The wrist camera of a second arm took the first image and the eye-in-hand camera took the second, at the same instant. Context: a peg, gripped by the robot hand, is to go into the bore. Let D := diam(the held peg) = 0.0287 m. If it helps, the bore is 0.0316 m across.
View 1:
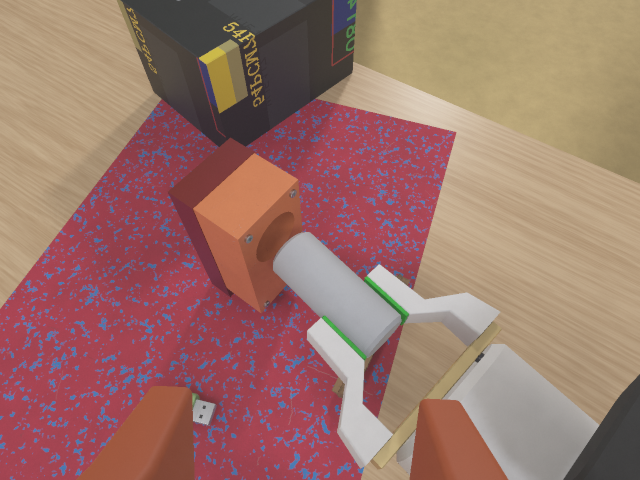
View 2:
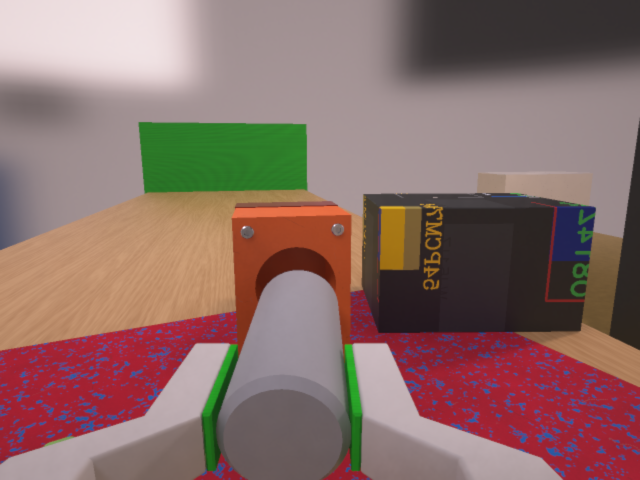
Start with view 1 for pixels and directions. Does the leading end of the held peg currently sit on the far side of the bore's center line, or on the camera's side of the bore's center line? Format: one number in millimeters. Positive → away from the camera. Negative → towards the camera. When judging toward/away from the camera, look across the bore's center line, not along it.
3.8
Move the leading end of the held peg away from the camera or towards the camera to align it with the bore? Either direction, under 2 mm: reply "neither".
towards
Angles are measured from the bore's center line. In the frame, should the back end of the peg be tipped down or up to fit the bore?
up
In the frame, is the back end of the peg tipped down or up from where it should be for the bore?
down
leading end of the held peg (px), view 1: (290, 250)
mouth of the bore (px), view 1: (275, 237)
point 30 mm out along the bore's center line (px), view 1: (320, 266)
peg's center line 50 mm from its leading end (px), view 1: (357, 313)
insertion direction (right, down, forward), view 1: [-0.80, -0.51, 0.32]
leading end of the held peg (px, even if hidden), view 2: (299, 305)
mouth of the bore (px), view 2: (296, 286)
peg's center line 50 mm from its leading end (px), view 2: (289, 387)
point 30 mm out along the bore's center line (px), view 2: (304, 315)
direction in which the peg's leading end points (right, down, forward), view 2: [0.00, -0.25, 0.97]
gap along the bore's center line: 9.7 mm
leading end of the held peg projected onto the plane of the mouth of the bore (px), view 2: (296, 296)
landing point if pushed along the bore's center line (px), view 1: (276, 241)
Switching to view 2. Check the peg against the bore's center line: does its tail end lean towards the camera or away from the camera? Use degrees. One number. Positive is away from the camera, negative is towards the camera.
1
